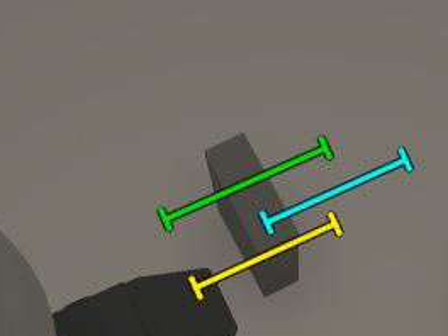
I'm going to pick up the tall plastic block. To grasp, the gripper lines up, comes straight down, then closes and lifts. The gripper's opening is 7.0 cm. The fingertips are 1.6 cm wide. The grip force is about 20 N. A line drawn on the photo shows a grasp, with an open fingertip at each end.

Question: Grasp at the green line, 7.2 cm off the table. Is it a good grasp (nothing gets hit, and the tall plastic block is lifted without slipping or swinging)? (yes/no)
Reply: no
